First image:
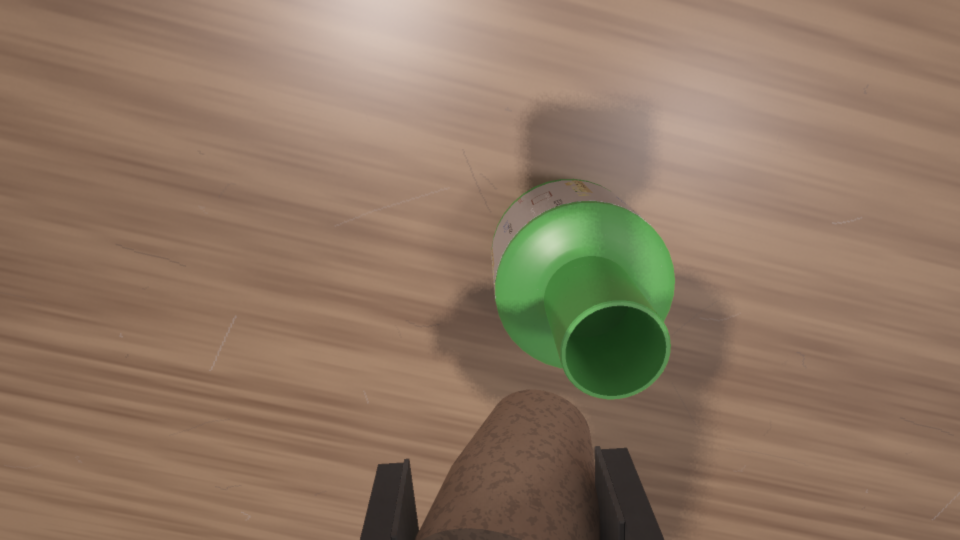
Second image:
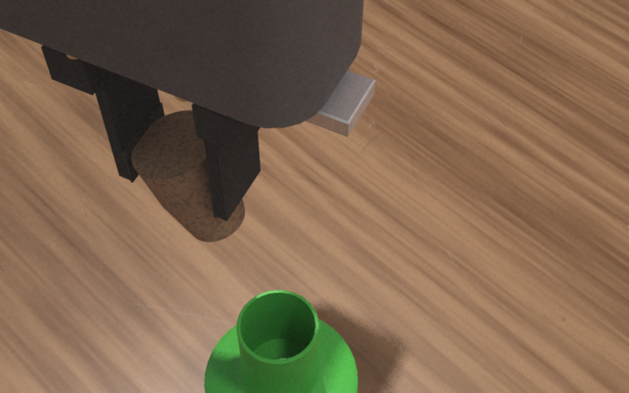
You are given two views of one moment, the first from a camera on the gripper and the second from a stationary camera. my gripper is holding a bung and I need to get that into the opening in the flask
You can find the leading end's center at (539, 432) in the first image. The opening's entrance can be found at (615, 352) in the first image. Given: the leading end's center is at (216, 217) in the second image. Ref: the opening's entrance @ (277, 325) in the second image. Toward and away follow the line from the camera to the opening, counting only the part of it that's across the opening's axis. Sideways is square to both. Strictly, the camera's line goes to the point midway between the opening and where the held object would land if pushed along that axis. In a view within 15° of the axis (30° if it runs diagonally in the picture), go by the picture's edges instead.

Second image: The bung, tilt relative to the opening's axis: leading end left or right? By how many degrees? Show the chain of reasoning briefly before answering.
Leading end at (216, 217)
30 mm back along its center line: (184, 162)
If it were straight, that would be at (208, 165)
The difference has a component of 24.1 px left
At about 3.12 px/mm, that's 24.1 / 3.12 = 7.7 mm
Its back end leans asin(7.7 / 30) = 15° that way, so its leading end points right
Answer: 15° right
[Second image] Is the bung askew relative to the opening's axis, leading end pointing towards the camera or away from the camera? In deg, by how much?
6° towards
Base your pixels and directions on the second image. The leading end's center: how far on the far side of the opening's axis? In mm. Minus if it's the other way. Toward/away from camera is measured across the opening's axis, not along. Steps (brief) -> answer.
The second image: leading end at (216, 217), opening at (277, 325)
The first image: leading end at (539, 432), opening at (615, 352)
Let g be the gap along the axis, d the offset away from the second image's camera, and s the offset to the right in the second image
s ≈ -17.7 mm
In the second image it looks 38.6 mm out along the axis: 0.46 g + 0.88 d + 0.05 s = 38.6
In the first image it looks 8.2 mm out along the axis: 0.51 g - 0.85 d - 0.16 s = 8.2
Solving: g = 45.6 mm, d = 21.0 mm
Answer: +21.0
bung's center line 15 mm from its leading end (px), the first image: (525, 485)
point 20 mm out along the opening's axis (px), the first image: (634, 389)
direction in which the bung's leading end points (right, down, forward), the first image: [0.26, -0.39, 0.88]
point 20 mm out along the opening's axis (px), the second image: (276, 299)
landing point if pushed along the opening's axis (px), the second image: (226, 283)
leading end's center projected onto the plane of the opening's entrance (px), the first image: (521, 335)
